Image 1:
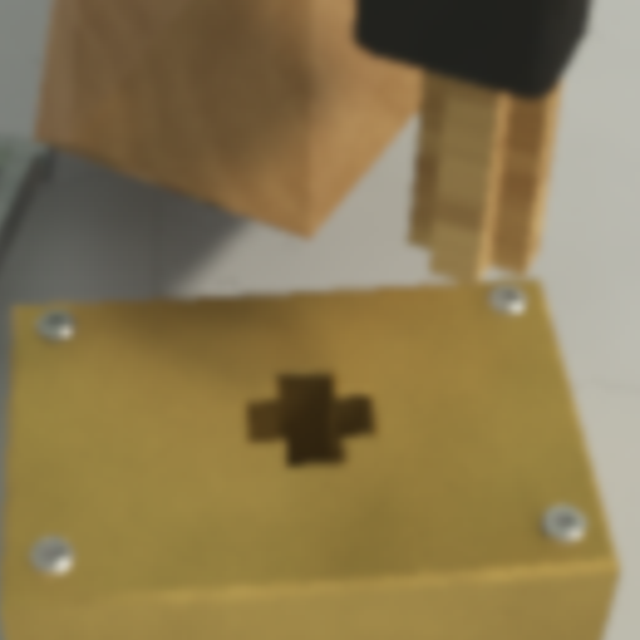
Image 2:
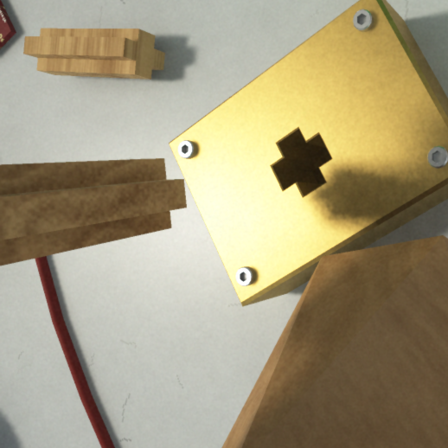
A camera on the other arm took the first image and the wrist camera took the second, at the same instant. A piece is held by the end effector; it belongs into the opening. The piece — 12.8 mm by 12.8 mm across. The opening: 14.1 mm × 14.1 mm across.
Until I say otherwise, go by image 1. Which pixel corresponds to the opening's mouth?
[310, 416]
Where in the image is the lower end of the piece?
[473, 247]
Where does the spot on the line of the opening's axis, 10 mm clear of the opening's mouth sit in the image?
[312, 353]
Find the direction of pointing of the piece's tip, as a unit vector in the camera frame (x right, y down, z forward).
[0.00, 0.86, 0.51]
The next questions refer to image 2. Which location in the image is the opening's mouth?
[300, 162]
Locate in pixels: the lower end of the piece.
[156, 193]
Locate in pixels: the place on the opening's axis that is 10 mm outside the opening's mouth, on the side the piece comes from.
[272, 157]
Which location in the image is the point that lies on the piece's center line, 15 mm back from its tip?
[73, 204]
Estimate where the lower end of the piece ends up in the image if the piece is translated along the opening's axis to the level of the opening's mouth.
[246, 197]
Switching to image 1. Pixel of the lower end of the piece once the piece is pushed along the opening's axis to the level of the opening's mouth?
[455, 409]
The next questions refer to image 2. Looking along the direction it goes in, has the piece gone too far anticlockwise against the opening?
No
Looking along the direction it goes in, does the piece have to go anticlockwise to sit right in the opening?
Yes
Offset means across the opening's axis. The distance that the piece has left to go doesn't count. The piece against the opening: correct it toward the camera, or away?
toward the camera
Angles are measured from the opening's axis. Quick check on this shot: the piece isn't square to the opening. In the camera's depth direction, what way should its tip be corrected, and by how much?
Toward the camera, 2°
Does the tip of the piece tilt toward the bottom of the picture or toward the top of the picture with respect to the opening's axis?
up
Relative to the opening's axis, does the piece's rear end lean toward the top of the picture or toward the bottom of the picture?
down
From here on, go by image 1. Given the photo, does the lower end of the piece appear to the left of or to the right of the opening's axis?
right
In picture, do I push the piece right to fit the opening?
No
